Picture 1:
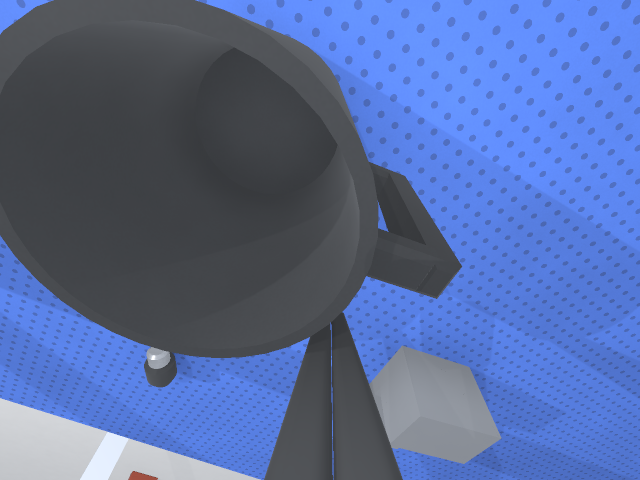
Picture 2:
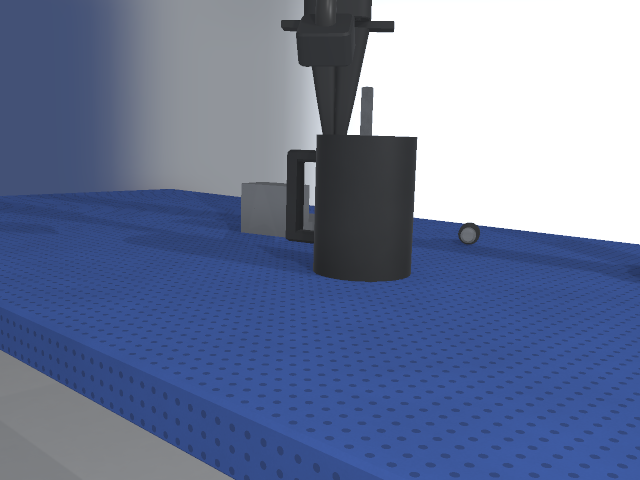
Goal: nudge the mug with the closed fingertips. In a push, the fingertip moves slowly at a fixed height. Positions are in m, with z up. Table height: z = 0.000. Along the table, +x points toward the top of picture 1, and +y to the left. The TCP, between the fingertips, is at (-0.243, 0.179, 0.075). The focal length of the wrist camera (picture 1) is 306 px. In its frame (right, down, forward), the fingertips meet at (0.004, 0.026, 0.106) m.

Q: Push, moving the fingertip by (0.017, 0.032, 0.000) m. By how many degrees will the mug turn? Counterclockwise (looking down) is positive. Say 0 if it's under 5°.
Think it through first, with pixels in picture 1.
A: The push goes from (330, 315) to (230, 275).
In picture 1, it goes mostly left.
The center of mass is at (266, 157). Projected to the push's height, it's at (248, 191).
The push's line passes below the center of mass.
Pushing left, below the center of mass, turns it clockwise.
Answer: -23
